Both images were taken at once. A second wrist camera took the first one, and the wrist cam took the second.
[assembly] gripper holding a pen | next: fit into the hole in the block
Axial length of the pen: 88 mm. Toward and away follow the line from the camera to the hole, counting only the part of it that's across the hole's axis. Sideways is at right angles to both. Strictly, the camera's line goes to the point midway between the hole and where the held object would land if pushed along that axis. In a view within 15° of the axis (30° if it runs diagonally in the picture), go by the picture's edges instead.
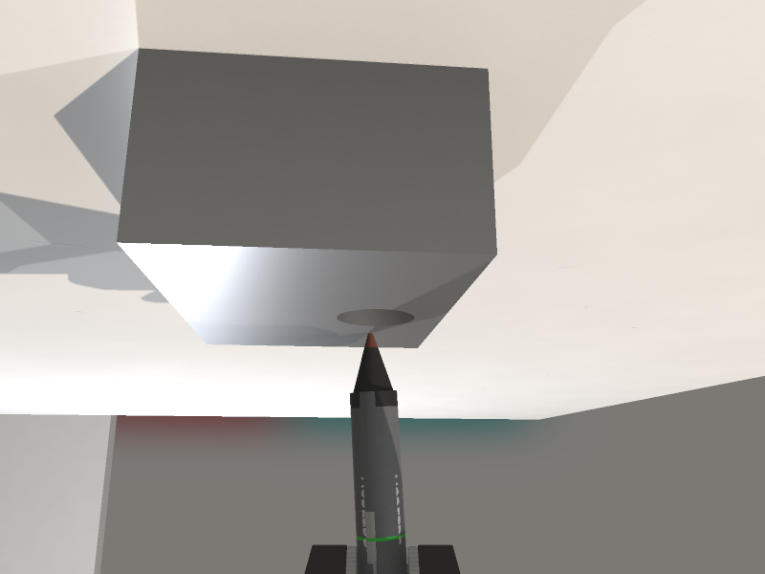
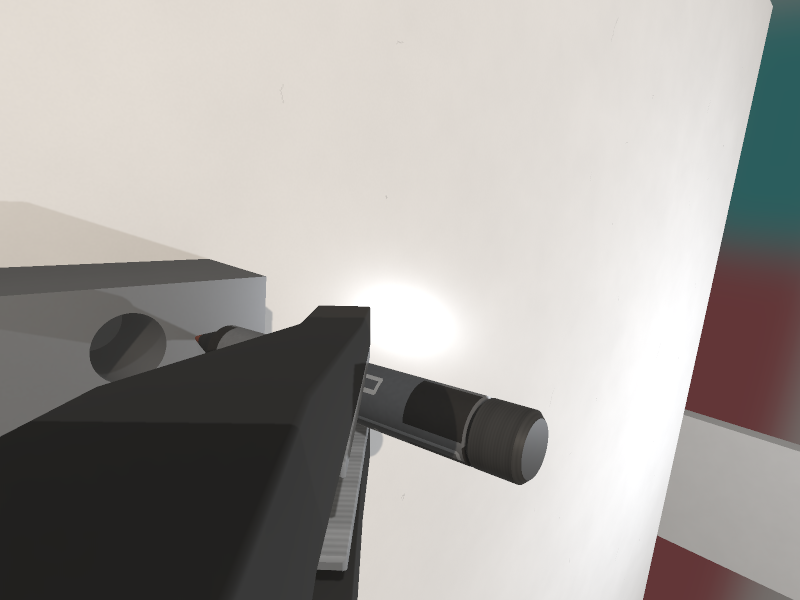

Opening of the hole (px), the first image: (375, 318)
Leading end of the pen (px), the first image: (370, 333)
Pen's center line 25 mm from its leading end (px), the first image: (376, 444)
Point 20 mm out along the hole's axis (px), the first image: (375, 415)
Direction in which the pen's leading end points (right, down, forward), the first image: [-0.06, -0.98, 0.19]
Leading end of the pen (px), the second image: (196, 338)
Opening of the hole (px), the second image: (129, 348)
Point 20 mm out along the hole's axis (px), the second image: (169, 375)
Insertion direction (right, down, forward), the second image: [-0.73, -0.20, 0.65]
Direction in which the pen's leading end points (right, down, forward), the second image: [-0.78, -0.13, 0.61]
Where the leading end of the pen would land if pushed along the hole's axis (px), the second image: (196, 337)
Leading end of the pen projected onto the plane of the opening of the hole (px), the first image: (370, 332)
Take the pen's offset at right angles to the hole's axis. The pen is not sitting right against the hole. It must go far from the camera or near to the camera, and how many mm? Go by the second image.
Near to the camera, by 12.1 mm.
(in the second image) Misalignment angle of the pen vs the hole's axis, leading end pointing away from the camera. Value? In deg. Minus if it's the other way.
-1
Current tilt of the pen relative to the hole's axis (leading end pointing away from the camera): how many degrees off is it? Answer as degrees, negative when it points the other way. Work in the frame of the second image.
-1
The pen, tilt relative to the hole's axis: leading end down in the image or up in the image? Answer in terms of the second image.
Down
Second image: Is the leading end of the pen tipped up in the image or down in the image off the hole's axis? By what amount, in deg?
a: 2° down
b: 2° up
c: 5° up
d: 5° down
d
